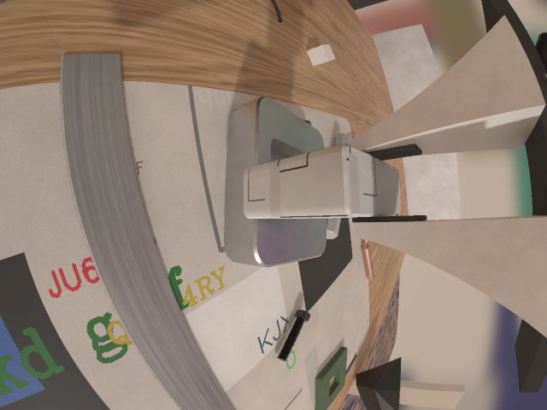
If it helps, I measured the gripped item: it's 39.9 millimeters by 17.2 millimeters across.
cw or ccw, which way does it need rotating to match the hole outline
cw
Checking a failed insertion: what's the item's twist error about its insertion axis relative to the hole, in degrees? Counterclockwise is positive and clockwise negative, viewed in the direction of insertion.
2°
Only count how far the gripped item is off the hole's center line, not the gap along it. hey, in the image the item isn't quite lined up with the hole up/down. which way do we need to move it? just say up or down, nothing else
up
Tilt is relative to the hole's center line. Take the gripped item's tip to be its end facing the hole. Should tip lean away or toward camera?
toward
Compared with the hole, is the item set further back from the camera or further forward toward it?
Further forward
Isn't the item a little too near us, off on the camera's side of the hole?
Yes
